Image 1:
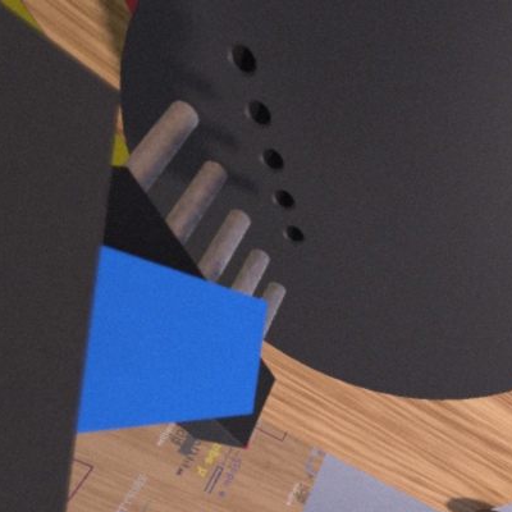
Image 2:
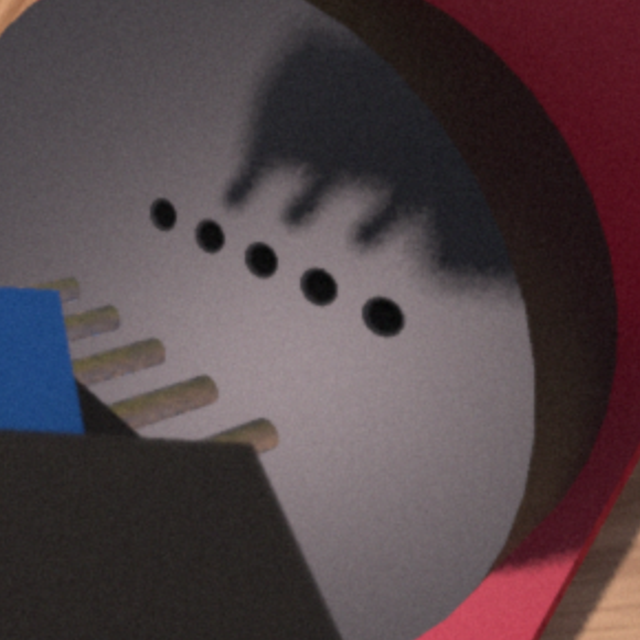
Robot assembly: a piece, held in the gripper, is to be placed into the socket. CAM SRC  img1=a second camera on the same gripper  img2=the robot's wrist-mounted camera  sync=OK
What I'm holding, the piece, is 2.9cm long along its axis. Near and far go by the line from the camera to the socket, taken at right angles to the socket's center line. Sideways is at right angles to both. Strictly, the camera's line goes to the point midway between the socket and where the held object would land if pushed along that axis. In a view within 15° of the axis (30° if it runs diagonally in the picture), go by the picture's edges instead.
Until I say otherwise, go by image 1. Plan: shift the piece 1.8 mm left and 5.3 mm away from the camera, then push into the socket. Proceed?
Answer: Not yet. Tilt the piece's tail end 6° left and 6° toward the camera, pivoting on its leading end. Then make that move, and push it straight in.

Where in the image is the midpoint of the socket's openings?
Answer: (271, 160)

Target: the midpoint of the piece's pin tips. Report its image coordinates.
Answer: (240, 217)

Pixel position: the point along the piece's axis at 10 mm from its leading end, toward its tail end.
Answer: (211, 266)

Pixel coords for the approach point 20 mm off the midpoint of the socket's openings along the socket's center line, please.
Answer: (218, 222)

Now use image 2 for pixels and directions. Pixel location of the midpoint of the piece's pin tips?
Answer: (156, 351)

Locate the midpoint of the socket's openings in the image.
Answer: (261, 260)

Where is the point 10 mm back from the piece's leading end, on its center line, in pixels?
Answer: (84, 371)

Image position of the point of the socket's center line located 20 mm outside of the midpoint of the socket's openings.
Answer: (155, 301)

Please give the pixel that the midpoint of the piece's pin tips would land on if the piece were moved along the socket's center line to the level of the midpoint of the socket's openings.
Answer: (266, 302)

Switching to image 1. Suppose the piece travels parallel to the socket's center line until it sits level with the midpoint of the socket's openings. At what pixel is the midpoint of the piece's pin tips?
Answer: (294, 150)
